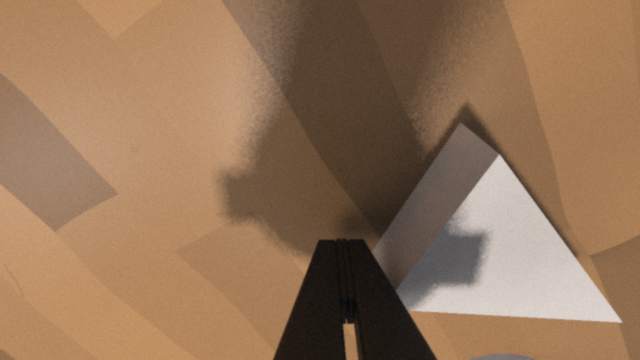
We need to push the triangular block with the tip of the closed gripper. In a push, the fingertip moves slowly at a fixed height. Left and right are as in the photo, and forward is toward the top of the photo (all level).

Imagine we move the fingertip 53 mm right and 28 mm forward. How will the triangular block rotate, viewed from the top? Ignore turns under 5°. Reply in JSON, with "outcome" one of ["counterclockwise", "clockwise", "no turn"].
{"outcome": "clockwise"}
